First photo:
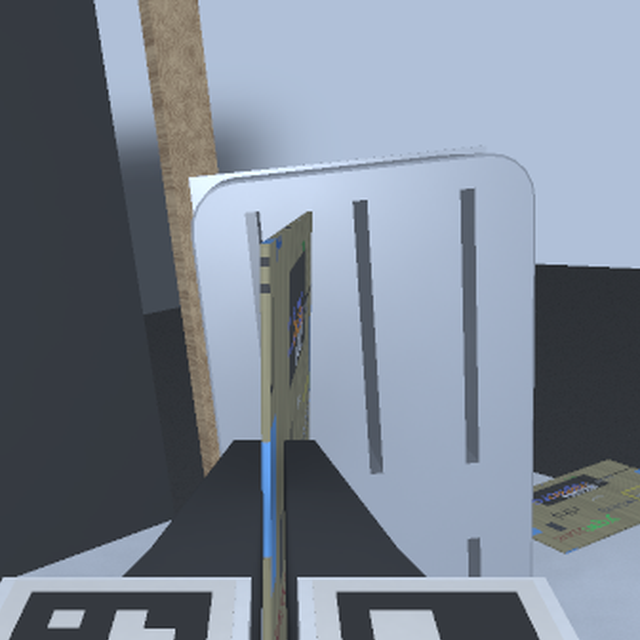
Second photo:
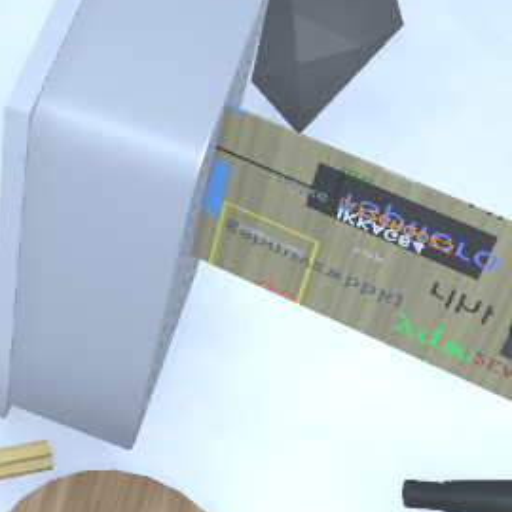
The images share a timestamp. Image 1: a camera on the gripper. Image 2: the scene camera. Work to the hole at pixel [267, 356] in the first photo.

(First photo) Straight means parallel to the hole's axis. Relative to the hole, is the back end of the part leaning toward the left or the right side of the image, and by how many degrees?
Toward the left side, 8 degrees
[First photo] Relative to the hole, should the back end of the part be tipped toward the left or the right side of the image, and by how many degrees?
Toward the right side, 8 degrees
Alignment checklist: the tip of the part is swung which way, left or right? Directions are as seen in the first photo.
right
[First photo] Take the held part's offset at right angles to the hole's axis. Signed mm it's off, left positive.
-8 mm
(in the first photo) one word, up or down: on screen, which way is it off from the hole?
up
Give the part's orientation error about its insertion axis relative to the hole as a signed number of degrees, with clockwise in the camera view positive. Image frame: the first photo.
6°
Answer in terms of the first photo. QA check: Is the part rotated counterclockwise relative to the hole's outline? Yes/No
No
